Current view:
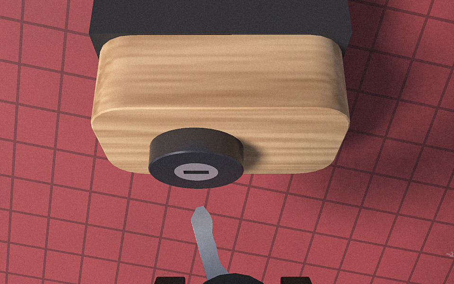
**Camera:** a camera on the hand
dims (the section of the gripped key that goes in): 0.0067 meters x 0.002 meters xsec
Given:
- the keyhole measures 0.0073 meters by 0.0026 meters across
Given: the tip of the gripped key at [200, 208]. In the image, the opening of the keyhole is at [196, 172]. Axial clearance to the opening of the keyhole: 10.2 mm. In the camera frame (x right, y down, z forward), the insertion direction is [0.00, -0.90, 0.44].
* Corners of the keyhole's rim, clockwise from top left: [183, 170], [208, 170], [209, 173], [183, 173]
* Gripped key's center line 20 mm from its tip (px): [218, 273]
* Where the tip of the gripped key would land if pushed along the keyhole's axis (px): [200, 175]
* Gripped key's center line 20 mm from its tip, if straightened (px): [198, 279]
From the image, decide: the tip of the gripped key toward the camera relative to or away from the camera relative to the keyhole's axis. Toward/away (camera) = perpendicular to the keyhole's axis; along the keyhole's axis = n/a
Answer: Away
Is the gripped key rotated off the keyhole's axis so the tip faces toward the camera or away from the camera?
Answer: Away
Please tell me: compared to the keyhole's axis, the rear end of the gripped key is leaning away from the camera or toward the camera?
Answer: Toward
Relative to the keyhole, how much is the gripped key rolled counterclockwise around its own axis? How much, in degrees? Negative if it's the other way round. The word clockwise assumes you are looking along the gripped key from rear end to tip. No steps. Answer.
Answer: 0
